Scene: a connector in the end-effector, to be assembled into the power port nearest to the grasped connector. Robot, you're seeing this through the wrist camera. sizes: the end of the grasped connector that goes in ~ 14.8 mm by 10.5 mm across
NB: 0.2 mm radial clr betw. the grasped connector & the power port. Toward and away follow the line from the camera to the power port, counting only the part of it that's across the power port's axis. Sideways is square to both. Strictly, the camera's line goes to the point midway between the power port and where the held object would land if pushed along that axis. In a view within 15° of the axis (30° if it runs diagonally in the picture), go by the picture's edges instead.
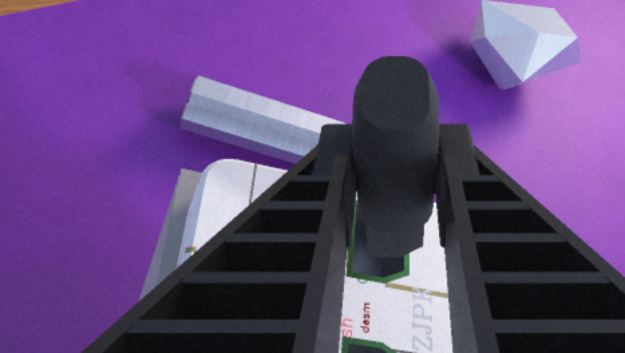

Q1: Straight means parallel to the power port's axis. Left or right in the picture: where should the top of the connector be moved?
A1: Right

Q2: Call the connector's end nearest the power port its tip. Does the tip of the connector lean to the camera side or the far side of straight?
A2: It leans to the far side, by 13°.
